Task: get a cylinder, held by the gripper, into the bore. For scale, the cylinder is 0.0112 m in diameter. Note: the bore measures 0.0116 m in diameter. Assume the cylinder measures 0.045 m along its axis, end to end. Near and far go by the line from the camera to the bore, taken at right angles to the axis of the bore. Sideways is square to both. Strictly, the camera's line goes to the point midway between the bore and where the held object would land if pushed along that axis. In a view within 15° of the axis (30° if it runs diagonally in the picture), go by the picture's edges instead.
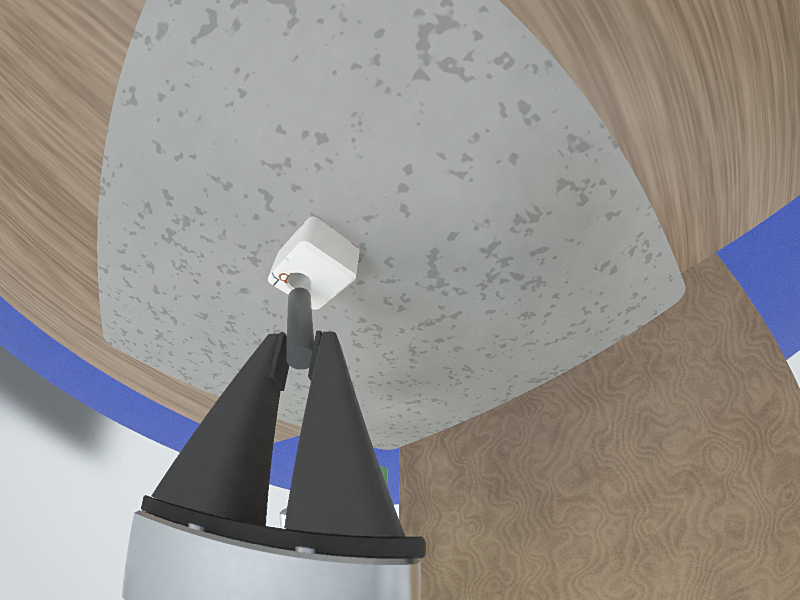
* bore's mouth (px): [298, 283]
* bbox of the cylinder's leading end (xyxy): [288, 287, 310, 307]
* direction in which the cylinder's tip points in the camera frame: [-0.26, -0.51, 0.82]
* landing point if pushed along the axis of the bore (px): [301, 290]
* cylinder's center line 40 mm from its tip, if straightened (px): [281, 368]
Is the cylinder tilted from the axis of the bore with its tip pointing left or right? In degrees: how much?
left, 8 degrees
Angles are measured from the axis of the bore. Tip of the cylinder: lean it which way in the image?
Right
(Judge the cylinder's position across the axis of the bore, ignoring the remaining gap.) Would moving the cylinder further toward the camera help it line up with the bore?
Yes
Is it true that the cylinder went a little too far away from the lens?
Yes
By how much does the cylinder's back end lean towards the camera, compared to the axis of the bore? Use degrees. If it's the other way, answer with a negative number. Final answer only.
20
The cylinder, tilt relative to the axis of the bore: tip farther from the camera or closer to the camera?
farther
